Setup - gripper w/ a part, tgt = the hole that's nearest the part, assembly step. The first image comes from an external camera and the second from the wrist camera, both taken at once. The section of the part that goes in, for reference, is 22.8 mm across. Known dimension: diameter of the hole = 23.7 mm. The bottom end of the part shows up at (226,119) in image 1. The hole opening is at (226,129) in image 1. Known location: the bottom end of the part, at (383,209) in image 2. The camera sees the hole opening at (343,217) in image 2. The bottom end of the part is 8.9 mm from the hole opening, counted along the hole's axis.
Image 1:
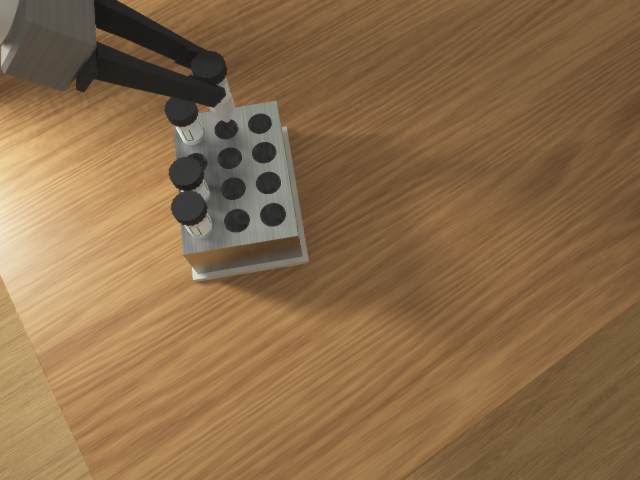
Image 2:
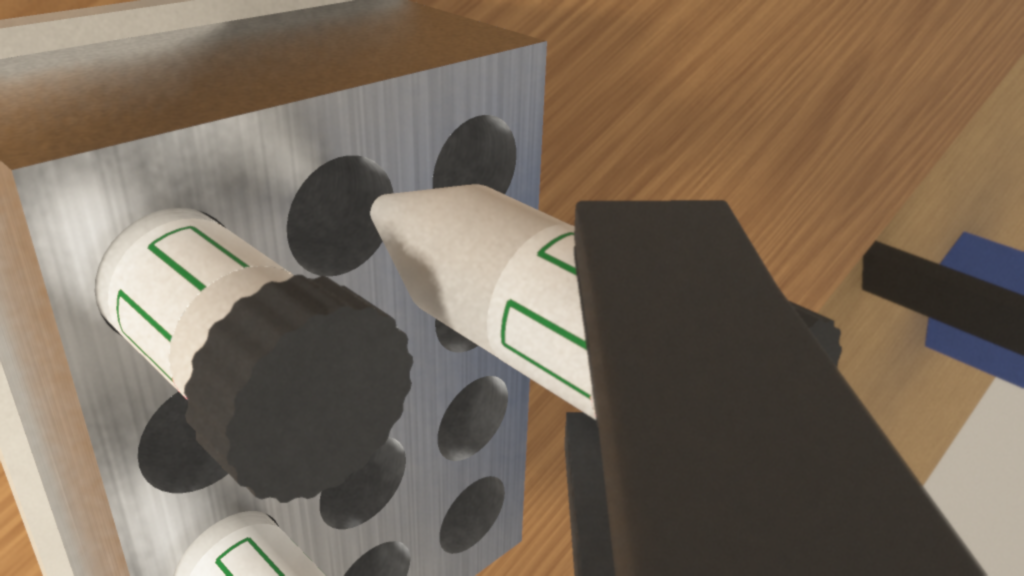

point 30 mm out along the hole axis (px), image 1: (219,110)
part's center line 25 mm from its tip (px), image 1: (221,104)
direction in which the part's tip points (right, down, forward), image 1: [0.04, 0.37, 0.93]
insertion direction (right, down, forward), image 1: [0.04, 0.37, 0.93]
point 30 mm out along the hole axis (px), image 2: (449,278)
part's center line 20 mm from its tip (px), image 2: (457,250)
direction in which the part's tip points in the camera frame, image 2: [-0.70, -0.39, 0.60]
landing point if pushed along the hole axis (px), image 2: (354,193)
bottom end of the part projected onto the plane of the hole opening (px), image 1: (228,125)
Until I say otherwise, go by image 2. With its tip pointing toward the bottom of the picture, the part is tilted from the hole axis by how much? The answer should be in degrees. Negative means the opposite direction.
0.0
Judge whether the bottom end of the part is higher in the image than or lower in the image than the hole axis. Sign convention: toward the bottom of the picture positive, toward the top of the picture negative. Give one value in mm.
-5
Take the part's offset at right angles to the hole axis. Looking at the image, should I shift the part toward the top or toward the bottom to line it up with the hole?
Shift it toward the bottom of the image.
